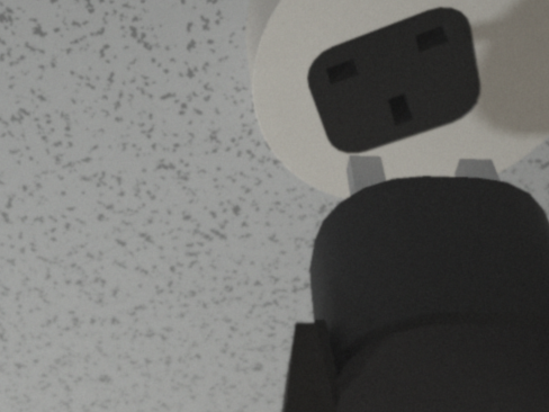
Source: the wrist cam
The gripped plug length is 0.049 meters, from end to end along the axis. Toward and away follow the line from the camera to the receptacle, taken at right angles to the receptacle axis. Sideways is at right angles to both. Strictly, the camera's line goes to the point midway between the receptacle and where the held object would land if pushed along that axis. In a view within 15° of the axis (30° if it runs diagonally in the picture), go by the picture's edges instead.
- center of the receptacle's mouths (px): (394, 86)
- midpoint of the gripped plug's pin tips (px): (407, 198)
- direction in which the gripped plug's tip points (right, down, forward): [0.06, -0.71, 0.70]
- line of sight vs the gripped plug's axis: 44 degrees
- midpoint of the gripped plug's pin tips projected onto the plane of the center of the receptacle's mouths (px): (371, 96)
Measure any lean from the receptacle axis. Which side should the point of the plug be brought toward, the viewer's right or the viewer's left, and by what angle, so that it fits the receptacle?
The viewer's left, 4°
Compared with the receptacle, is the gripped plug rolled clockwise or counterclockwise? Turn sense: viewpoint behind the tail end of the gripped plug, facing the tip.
clockwise
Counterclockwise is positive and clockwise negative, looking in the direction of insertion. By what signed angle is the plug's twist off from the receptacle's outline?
-24°
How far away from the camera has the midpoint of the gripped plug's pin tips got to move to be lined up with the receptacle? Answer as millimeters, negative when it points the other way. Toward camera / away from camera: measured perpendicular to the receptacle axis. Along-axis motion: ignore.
-0.1
